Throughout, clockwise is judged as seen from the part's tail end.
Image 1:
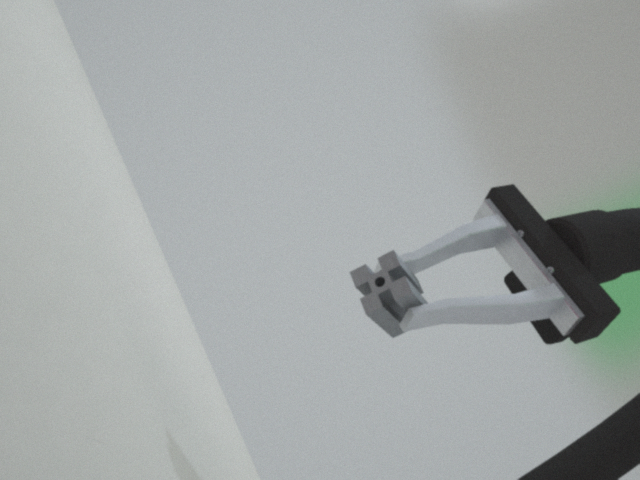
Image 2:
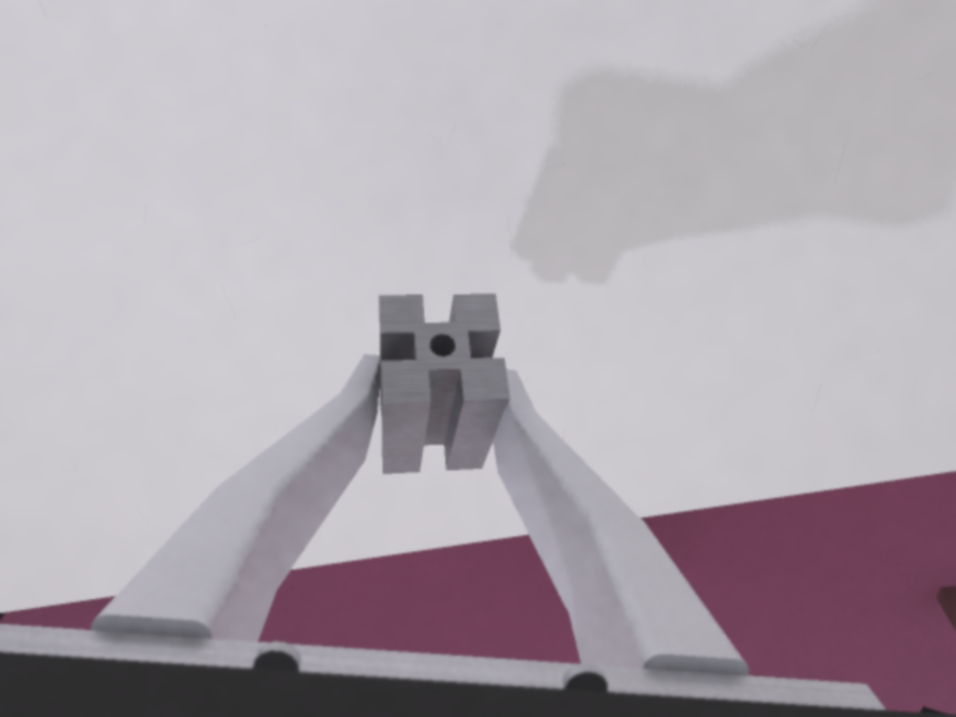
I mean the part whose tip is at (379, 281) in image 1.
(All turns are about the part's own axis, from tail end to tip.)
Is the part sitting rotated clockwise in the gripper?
No
